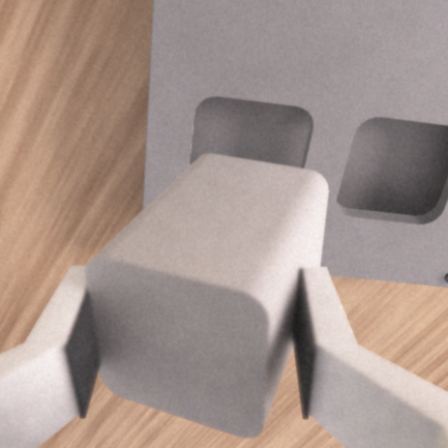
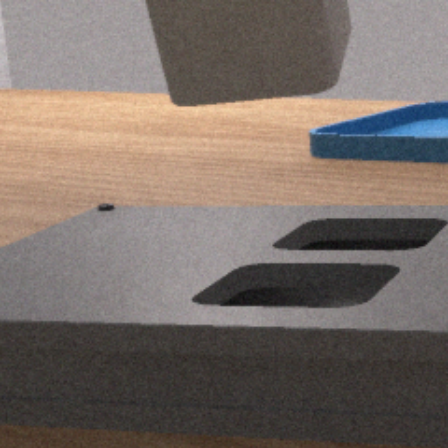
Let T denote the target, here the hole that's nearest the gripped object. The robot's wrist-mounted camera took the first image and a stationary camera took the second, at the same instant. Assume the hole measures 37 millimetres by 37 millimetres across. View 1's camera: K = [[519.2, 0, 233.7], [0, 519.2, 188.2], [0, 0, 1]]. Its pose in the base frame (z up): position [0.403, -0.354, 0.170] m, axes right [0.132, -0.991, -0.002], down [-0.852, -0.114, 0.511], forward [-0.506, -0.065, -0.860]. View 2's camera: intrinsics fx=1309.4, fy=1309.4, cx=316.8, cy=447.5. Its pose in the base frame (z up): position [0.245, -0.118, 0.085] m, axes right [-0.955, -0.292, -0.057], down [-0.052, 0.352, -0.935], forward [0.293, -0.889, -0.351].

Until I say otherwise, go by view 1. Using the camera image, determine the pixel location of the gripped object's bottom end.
(256, 222)
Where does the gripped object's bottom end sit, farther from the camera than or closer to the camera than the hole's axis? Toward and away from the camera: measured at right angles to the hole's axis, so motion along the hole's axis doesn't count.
Closer
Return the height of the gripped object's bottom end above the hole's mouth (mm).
44.0
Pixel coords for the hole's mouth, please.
(248, 155)
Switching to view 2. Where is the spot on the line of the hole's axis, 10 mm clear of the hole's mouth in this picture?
(295, 235)
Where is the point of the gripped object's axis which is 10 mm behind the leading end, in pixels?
(253, 13)
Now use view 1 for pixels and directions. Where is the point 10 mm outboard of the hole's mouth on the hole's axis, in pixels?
(249, 170)
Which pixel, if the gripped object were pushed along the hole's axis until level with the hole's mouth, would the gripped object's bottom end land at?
(252, 143)
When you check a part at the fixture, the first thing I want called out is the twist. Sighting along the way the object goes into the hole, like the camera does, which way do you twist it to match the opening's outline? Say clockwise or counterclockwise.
clockwise
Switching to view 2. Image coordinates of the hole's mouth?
(298, 283)
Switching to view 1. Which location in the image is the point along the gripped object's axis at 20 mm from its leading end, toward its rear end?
(227, 268)
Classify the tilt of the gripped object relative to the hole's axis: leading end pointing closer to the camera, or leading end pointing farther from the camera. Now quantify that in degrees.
5° farther
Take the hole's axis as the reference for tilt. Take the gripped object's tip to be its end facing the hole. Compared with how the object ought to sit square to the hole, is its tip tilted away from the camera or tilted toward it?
Away from the camera
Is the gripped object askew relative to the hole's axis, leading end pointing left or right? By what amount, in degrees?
20° right
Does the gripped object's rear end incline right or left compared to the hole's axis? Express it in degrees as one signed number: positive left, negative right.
20
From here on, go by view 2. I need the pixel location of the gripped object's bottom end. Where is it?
(263, 62)
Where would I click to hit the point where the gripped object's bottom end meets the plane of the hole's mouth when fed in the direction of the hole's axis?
(278, 282)
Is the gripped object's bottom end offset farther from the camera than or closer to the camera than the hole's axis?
Farther
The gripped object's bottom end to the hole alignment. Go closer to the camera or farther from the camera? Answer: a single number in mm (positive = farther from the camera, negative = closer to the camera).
-1.8
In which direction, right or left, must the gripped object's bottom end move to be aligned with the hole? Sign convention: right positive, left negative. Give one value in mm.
4.1
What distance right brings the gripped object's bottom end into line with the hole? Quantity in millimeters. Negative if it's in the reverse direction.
4.1
